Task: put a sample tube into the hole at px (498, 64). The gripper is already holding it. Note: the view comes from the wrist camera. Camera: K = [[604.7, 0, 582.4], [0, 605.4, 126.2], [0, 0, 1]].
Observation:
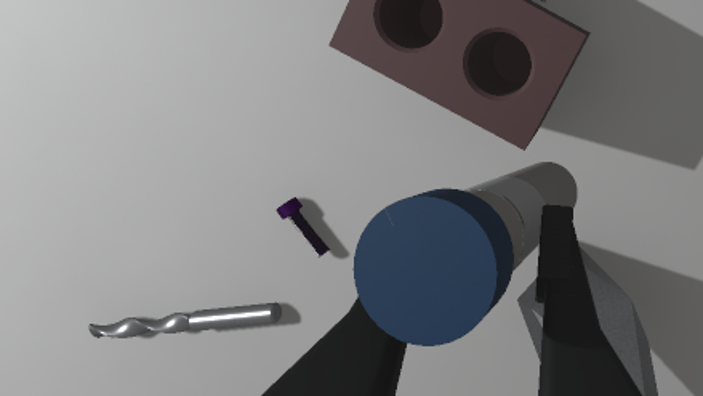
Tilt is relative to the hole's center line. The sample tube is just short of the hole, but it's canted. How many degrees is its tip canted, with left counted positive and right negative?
-6°

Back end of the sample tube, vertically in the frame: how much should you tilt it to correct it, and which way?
9°, down

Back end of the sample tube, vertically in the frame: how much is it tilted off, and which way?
9°, up

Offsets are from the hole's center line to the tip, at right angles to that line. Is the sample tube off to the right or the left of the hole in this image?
The right

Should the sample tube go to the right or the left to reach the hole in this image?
The left

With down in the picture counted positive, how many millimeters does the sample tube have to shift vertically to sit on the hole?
-41.0 mm

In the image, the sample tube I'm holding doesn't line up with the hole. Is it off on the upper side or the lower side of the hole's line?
lower
